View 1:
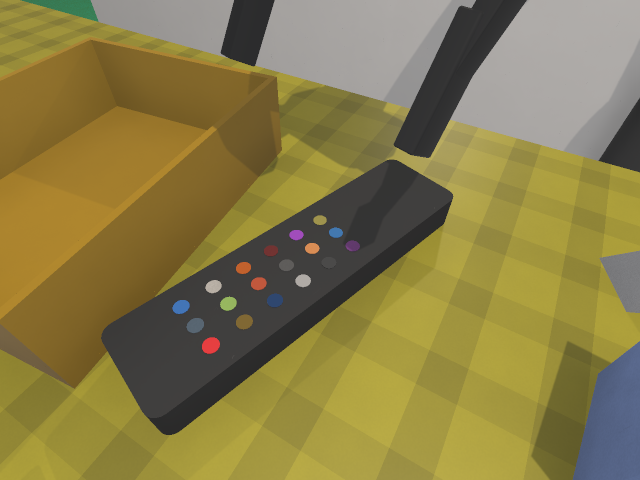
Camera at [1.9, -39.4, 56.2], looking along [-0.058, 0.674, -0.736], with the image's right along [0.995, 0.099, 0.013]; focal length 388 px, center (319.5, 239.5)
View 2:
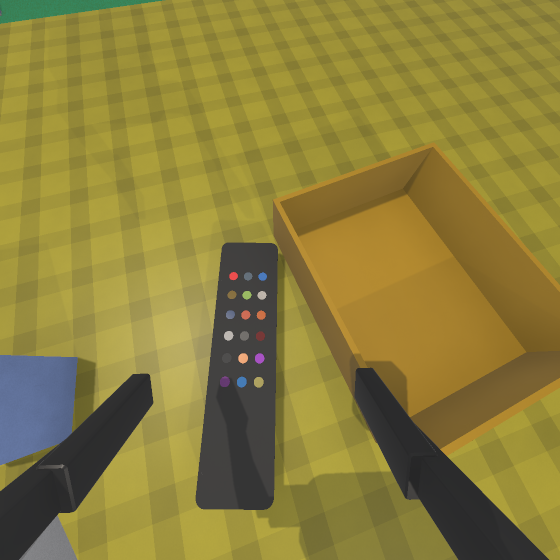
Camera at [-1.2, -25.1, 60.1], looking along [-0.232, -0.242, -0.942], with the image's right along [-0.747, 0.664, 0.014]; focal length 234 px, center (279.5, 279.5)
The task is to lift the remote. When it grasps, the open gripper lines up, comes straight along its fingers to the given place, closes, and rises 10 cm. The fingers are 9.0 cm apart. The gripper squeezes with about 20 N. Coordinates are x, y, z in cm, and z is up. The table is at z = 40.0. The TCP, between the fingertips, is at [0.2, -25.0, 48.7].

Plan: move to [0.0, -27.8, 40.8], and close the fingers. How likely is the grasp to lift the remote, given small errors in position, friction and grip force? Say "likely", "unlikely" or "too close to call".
likely

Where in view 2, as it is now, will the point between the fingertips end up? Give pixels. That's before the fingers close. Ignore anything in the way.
[242, 345]

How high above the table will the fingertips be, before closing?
0.8 cm

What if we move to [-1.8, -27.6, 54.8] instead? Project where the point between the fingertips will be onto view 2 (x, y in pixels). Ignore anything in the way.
[226, 263]

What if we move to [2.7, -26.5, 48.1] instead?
[192, 397]

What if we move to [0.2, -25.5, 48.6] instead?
[247, 377]

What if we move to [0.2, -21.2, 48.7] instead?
[314, 462]

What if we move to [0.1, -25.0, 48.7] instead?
[256, 384]

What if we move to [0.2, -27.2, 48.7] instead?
[224, 347]

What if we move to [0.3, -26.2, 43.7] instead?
[247, 365]

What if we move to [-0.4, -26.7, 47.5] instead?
[243, 348]
